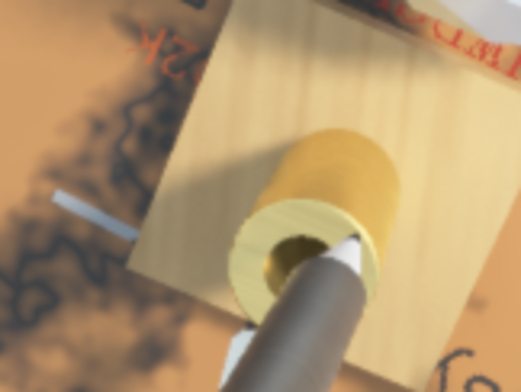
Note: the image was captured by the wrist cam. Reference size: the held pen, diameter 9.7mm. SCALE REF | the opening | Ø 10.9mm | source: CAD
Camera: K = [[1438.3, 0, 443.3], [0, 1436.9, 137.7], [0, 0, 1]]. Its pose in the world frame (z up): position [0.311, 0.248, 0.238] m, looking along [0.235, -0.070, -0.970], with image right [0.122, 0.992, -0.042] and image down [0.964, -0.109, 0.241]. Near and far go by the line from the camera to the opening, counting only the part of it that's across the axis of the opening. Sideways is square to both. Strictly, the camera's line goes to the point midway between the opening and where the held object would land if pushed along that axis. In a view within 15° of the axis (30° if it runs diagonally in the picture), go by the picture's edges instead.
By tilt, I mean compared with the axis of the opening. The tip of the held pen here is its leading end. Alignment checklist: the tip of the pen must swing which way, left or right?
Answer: left
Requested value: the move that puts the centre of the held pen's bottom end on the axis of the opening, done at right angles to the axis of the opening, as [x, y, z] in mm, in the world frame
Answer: [7.1, -9.4, 0.0]
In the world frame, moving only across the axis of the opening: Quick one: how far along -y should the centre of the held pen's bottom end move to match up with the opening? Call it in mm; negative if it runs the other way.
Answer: 9.4
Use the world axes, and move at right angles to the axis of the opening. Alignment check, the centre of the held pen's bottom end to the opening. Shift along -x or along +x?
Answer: +x
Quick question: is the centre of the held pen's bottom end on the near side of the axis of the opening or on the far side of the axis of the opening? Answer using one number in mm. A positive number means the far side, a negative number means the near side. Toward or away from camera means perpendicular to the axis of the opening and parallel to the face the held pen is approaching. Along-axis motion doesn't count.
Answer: -10.6
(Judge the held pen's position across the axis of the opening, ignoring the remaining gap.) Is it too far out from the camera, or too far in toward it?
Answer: Too far in toward the camera, 10.6 mm.
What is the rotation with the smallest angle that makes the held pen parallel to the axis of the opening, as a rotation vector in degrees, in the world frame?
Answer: [-3, 0, 0]
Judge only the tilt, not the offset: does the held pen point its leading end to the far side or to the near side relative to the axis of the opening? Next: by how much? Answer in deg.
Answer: 1° to the near side
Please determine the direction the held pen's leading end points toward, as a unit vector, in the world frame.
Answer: [0.00, 0.06, -1.00]
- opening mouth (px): (302, 272)
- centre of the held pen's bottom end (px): (356, 235)
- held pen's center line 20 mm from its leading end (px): (329, 288)
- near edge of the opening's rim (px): (315, 237)
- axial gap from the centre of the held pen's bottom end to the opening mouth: 8.5 mm
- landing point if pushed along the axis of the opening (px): (362, 216)
